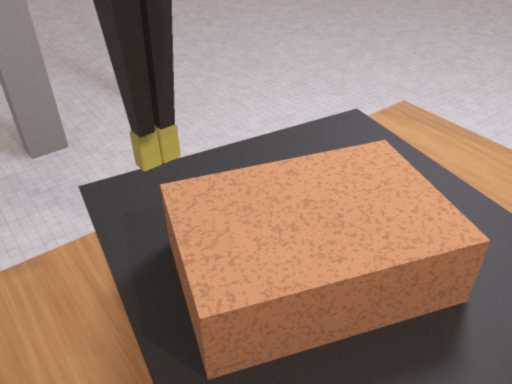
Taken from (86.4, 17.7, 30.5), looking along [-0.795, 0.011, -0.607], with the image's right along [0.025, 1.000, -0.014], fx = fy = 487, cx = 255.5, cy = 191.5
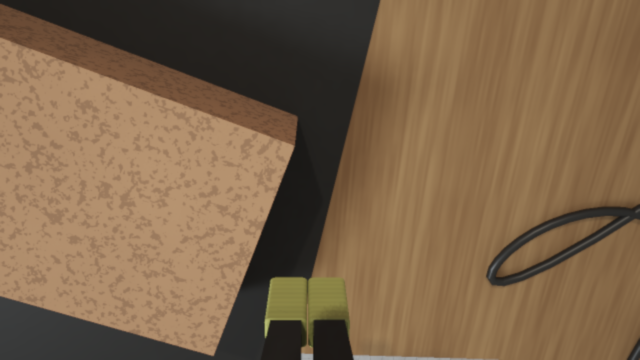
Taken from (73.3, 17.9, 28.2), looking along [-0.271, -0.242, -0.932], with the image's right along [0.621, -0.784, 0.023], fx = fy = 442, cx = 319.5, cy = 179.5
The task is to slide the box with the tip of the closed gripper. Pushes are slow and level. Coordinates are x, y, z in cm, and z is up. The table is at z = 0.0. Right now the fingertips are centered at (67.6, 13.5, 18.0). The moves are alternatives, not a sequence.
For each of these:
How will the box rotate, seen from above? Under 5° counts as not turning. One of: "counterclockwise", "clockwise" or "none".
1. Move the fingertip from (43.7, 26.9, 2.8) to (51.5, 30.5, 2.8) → clockwise
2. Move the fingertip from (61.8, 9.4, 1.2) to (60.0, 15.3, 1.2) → none
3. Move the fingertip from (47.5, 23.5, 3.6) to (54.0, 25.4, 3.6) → clockwise
